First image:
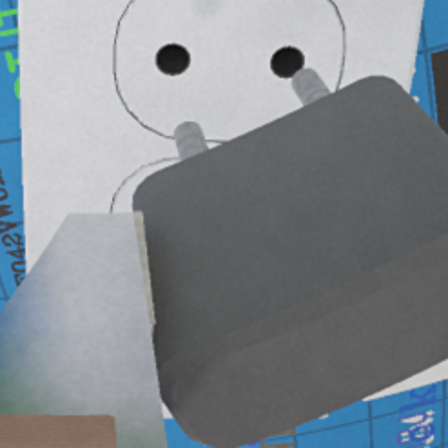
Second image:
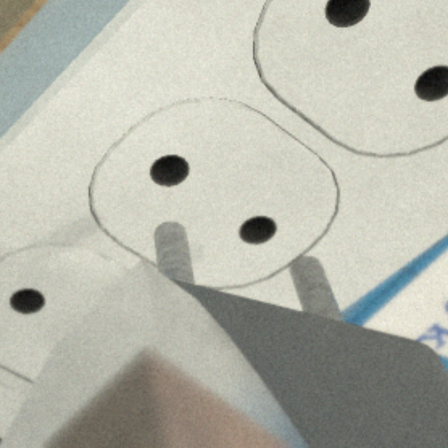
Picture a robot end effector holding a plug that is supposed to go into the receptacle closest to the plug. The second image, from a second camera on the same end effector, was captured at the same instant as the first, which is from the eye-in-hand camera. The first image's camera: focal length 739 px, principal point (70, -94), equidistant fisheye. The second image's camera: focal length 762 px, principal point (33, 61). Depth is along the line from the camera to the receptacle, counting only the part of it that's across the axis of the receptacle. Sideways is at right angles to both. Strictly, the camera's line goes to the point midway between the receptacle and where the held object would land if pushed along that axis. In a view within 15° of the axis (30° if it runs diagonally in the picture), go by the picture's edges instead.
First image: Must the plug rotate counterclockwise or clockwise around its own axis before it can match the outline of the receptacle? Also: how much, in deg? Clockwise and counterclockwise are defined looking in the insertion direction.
Clockwise, 25.0°
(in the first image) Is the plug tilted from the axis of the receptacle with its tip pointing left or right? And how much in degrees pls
Left, 7.5°
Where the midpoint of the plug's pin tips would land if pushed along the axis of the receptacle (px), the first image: (239, 71)
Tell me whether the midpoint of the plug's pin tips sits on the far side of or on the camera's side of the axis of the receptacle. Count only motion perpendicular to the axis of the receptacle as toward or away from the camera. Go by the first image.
Far side
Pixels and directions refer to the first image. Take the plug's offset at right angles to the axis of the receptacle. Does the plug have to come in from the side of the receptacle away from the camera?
Yes
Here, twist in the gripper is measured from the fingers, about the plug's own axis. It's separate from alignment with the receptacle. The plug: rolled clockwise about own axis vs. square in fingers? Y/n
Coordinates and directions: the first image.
No
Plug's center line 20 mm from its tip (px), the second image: (266, 364)
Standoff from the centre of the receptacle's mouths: 12.8 mm
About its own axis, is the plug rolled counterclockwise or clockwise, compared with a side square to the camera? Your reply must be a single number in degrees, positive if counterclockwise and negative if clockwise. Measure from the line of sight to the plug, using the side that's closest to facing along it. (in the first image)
-2.4
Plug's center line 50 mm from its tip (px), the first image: (356, 343)
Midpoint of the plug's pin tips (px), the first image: (246, 106)
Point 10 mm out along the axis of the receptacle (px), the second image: (231, 247)
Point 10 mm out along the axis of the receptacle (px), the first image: (235, 87)
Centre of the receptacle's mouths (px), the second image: (214, 201)
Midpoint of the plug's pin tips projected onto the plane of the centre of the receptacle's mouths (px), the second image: (215, 189)
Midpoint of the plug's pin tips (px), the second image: (237, 249)
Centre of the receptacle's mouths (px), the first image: (230, 61)
